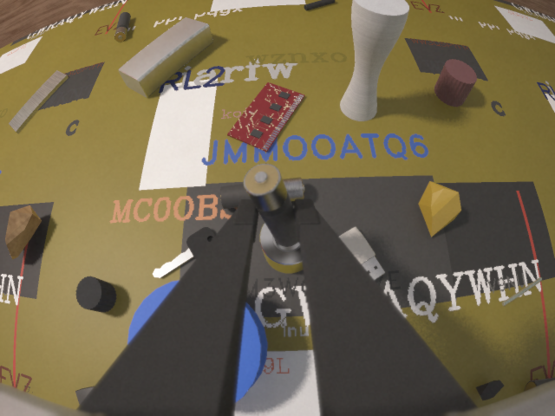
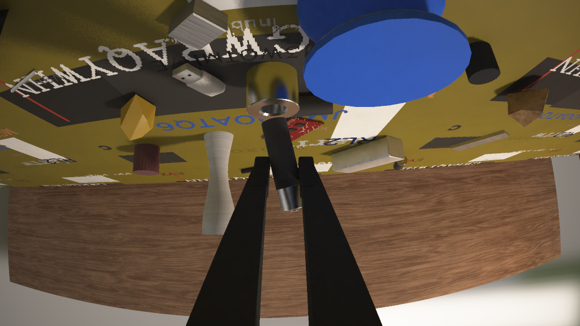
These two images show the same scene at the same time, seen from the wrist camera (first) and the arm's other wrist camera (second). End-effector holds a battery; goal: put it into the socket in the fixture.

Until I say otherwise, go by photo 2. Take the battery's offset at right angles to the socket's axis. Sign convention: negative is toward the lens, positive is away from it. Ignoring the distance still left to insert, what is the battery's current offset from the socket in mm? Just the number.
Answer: -1
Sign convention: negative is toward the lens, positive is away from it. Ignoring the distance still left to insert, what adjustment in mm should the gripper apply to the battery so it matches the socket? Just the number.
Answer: 1
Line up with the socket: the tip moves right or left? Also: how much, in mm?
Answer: 0 mm
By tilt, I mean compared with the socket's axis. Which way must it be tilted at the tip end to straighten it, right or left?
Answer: right
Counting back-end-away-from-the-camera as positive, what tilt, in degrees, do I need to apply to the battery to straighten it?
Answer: -6 degrees
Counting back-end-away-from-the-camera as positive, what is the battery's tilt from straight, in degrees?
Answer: 6 degrees
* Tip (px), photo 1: (288, 233)
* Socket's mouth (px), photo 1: (288, 236)
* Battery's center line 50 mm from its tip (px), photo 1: (261, 178)
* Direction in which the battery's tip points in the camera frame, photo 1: [0.22, 0.48, 0.85]
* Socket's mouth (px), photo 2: (273, 110)
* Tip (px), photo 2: (273, 120)
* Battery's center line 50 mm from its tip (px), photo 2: (294, 208)
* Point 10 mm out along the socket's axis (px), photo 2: (273, 126)
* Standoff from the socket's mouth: 7 mm
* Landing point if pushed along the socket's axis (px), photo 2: (273, 109)
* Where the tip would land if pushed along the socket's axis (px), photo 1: (288, 238)
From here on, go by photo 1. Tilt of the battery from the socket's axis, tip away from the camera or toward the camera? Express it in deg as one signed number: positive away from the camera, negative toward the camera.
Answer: -7
